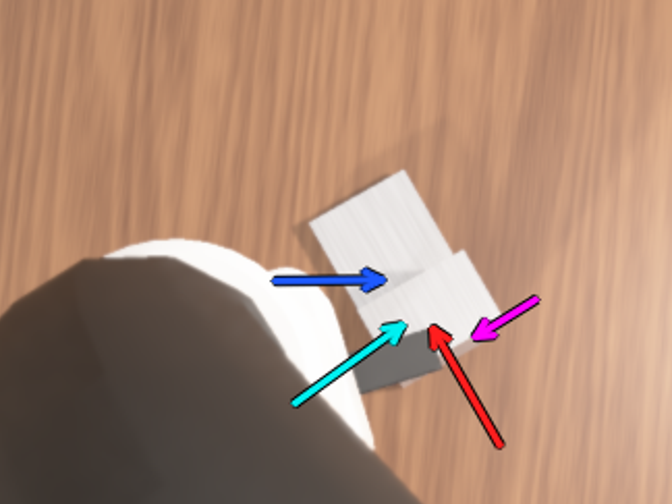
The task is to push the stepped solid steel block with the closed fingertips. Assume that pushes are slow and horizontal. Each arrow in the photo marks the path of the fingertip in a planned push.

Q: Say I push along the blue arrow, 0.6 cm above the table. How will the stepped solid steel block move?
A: It slides, and turns clockwise by about 25° (seen from above).
